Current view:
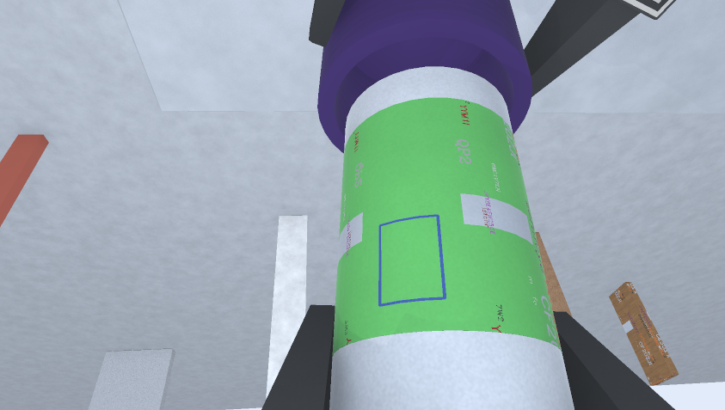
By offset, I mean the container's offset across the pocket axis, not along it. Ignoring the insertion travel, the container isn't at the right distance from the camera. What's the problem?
It's too close to the camera.

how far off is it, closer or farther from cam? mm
closer, 3.3 mm

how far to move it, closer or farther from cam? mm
farther, 3.3 mm

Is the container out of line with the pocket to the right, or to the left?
right
